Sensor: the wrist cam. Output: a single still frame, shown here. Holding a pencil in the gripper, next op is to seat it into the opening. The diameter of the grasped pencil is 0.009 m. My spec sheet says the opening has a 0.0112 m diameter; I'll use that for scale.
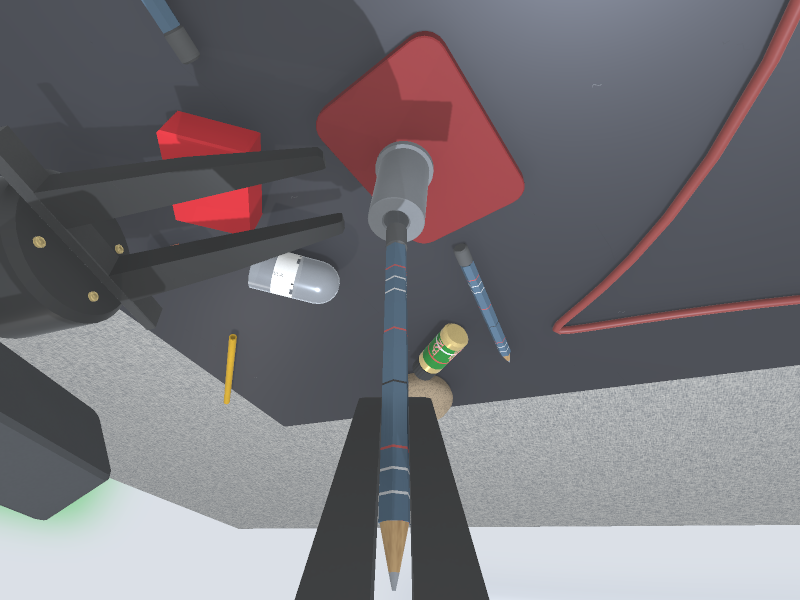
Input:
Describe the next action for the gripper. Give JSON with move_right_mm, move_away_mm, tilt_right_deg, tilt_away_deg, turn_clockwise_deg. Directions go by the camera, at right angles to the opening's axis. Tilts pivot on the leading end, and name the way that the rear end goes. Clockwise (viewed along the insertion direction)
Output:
{"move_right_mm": -0.7, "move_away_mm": -0.9, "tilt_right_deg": -6, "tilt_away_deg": -1, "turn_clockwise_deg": 0}

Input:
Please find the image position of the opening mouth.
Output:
(396, 221)

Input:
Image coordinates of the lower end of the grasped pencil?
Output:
(396, 229)

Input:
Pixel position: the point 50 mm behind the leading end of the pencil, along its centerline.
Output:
(395, 321)

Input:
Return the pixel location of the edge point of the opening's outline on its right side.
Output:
(408, 223)

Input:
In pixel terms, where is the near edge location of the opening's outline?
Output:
(397, 211)

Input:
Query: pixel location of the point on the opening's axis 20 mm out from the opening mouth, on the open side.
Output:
(391, 252)

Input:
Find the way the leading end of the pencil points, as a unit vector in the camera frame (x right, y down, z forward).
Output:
[0.00, -0.77, 0.63]

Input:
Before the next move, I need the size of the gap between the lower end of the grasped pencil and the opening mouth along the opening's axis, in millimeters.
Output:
3.6 mm

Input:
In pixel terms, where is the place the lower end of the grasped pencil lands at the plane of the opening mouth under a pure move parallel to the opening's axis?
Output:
(397, 223)
